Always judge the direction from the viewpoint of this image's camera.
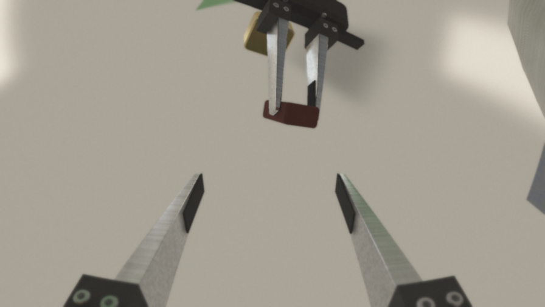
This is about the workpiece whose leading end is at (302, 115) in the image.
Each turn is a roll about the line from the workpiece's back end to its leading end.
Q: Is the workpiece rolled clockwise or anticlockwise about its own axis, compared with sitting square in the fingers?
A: Anticlockwise
